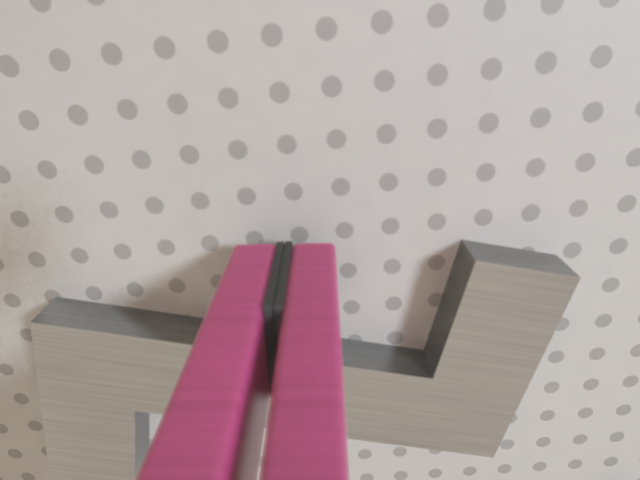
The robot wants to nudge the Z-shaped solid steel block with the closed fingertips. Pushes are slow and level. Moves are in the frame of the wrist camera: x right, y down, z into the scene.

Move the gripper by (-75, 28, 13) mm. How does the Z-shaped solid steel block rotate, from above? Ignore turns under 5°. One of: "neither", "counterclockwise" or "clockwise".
counterclockwise

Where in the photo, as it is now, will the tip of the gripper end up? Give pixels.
(20, 375)

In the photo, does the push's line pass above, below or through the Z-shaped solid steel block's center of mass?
Above it
